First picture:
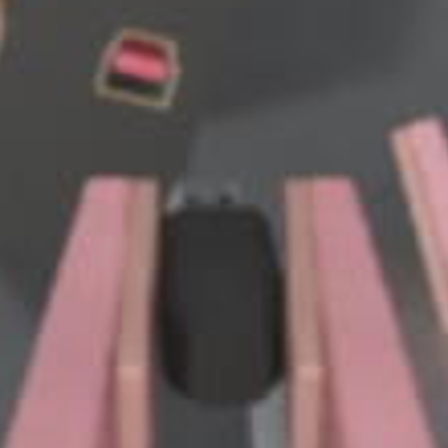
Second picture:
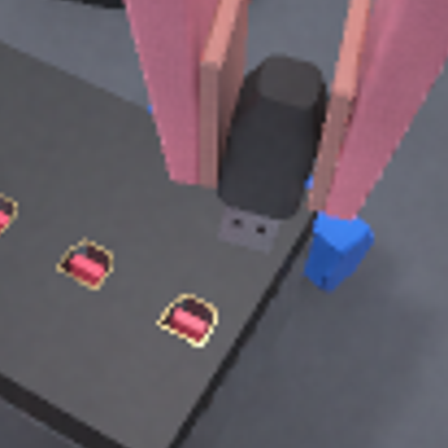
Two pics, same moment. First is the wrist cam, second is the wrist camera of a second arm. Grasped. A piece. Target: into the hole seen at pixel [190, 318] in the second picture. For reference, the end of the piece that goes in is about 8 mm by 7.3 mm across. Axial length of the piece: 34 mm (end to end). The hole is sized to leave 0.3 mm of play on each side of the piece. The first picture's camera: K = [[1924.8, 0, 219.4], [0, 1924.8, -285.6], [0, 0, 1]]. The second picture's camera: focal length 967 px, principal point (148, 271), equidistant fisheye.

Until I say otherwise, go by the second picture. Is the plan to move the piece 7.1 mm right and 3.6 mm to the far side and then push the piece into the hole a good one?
Not yet. That move goes the wrong way. Swing the piece's back end 3° left, pivoting on its leading end. Roll it 15° clockwise, as seen from its back end. Move the piece 7.1 mm left and 3.6 mm to the far side. Then guide it straight in.
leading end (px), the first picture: (204, 210)
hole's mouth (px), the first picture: (140, 67)
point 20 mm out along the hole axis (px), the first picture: (137, 126)
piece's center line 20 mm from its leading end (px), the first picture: (218, 297)
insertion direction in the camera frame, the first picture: [-0.03, -0.16, 0.99]
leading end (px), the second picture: (248, 227)
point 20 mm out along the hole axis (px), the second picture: (197, 260)
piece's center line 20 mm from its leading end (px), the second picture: (271, 146)
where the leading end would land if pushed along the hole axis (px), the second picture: (225, 341)
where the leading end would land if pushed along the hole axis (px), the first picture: (199, 89)
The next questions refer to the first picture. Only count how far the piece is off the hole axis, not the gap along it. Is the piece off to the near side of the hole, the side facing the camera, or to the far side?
far
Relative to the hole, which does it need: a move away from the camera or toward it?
toward
